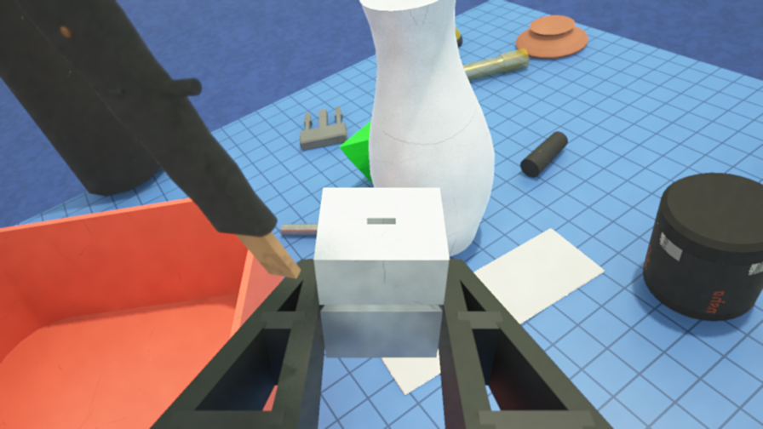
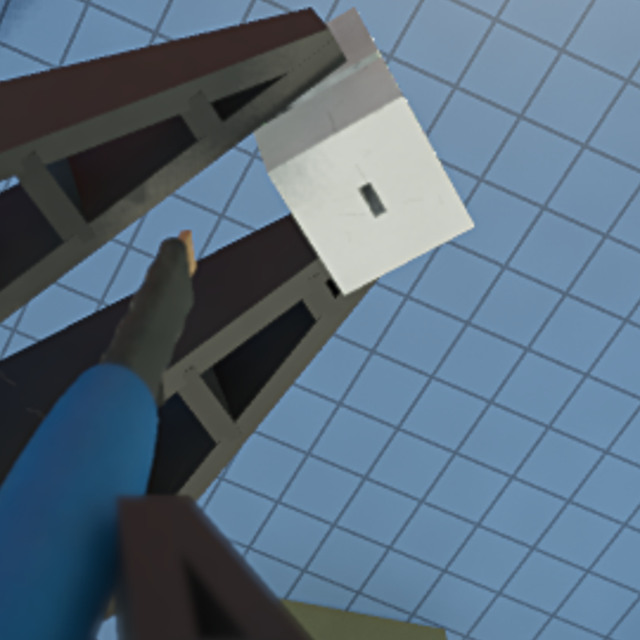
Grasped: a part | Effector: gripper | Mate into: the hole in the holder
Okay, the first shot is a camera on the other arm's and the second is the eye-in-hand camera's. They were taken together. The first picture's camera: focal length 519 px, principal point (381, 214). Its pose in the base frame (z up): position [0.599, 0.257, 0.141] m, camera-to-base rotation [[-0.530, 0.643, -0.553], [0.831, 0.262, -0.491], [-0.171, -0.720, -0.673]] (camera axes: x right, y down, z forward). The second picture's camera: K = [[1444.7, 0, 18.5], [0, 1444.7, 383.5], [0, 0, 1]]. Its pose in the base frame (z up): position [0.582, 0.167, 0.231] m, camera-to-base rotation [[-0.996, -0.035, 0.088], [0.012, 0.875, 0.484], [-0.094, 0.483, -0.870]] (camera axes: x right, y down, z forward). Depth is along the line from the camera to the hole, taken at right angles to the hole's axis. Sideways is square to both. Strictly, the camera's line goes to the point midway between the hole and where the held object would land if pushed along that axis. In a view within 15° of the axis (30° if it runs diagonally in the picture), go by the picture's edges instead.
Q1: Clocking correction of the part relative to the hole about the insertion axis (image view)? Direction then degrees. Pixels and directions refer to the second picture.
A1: CCW 23 deg
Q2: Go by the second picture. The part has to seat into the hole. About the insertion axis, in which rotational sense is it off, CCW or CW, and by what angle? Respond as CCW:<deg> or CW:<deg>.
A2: CW:23
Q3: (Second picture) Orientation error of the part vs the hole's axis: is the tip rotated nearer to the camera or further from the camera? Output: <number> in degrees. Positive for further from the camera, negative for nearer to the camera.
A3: 18
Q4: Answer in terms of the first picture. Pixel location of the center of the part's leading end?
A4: (285, 272)
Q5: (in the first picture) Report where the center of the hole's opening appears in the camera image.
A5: (381, 221)
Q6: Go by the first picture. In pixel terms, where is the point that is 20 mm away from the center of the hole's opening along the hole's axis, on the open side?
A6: (381, 91)
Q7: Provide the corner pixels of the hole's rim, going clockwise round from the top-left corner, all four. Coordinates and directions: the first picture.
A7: (366, 217), (396, 217), (396, 224), (366, 224)
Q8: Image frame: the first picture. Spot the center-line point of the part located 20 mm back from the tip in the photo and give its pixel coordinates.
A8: (169, 130)
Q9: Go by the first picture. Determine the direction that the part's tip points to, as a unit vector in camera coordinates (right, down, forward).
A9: [0.33, 0.64, 0.69]
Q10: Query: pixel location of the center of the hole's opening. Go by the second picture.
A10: (372, 200)
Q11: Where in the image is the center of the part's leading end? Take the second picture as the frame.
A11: (188, 248)
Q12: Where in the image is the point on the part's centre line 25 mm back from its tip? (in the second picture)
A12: (146, 340)
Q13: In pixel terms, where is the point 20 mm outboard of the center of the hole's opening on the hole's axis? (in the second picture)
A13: (421, 309)
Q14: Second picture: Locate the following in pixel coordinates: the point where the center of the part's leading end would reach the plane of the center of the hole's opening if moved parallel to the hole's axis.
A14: (179, 208)
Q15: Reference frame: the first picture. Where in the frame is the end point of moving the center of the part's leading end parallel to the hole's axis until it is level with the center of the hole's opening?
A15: (293, 317)
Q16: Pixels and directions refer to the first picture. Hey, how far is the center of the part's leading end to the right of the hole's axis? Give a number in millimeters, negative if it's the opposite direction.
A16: -12.0
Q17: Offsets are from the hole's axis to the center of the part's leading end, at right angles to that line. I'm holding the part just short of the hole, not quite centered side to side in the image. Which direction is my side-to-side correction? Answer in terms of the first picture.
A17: Rightward.
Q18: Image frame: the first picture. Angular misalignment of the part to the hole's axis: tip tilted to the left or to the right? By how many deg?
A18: 20 degrees right
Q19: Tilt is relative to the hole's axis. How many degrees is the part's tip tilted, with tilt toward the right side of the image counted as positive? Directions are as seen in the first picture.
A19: 20°
